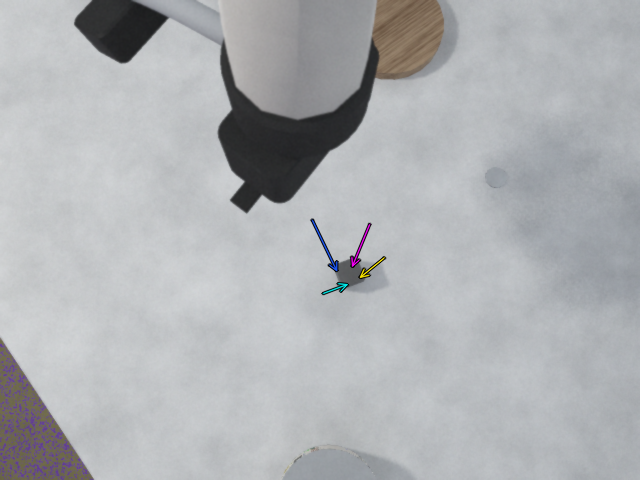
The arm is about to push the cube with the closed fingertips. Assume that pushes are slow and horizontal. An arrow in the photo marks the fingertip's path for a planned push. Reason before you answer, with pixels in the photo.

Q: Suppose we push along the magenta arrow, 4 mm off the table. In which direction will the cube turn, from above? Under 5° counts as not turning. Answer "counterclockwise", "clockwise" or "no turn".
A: Center of mass: [349, 273]
Path: [369, 224] to [352, 265]
The line of the push goes through the center of mass.
That leaves almost no lever to turn it.
Answer: no turn
